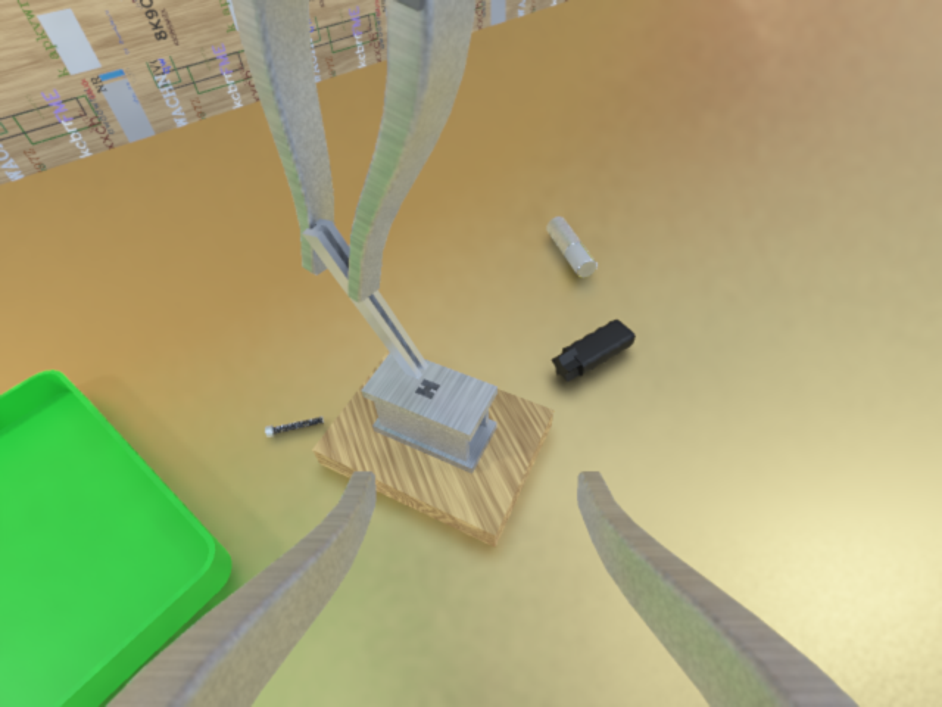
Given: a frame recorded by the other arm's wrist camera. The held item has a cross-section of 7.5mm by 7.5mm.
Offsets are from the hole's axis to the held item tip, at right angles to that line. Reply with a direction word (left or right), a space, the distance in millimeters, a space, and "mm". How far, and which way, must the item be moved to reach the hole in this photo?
right 3.0 mm

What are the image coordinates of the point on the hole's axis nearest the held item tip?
(425, 373)

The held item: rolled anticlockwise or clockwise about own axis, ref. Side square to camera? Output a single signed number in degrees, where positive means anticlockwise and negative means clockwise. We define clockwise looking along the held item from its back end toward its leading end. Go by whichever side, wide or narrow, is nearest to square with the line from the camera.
26.3

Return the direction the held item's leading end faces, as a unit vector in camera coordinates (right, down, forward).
[0.32, 0.58, 0.74]

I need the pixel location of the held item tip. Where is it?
(417, 369)

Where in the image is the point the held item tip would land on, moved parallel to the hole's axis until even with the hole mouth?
(420, 385)

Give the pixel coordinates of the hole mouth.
(427, 388)

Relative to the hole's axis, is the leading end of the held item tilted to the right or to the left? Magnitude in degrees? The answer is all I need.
17.0 degrees right

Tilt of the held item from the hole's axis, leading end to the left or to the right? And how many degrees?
17.0 degrees right

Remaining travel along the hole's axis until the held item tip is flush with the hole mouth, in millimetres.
11.2 mm
